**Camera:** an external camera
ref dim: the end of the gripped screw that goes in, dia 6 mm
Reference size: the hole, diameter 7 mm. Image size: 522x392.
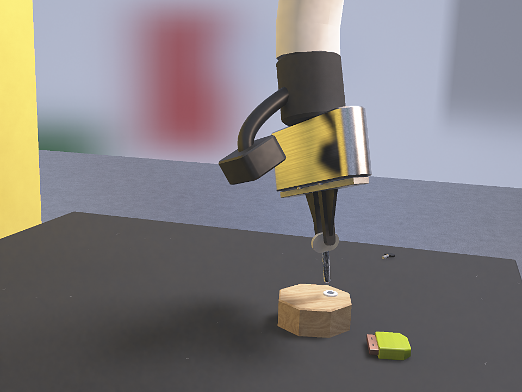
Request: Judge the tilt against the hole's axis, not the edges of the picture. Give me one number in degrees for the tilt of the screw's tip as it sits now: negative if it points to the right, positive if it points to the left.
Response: -5.4°

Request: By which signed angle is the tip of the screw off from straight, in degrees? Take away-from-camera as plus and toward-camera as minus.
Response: +9.0°

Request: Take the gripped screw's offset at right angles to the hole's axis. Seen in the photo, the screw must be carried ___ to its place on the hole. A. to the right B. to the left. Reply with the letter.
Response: A

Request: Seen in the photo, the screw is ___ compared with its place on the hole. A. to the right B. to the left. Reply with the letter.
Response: B

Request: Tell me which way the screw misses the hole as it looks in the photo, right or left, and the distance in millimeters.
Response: Left, 3.6 millimeters
